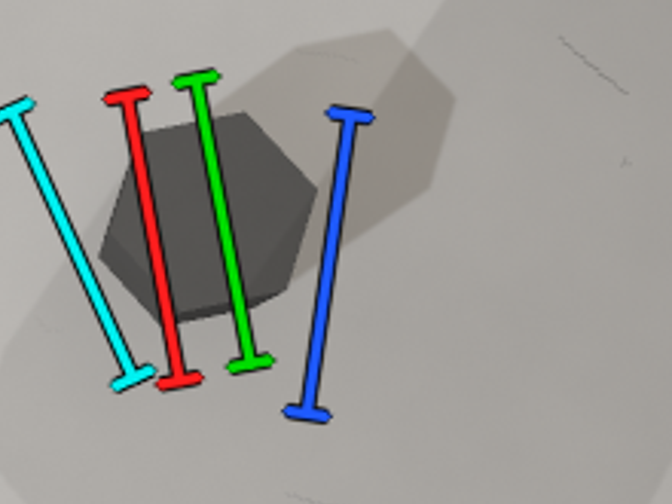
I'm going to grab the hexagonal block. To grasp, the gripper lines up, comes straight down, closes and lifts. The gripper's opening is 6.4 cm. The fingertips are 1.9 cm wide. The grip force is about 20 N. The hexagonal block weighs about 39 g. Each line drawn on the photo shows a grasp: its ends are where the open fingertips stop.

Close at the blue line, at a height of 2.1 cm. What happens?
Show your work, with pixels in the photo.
Open fingertips: [306, 413] and [350, 115]
Way in: clear.
The fingers overlap it by 1.5 cm from their tips.
They meet a corner or a slope.
That's too steep for friction to hold.
Answer: It slips out as the fingers close.
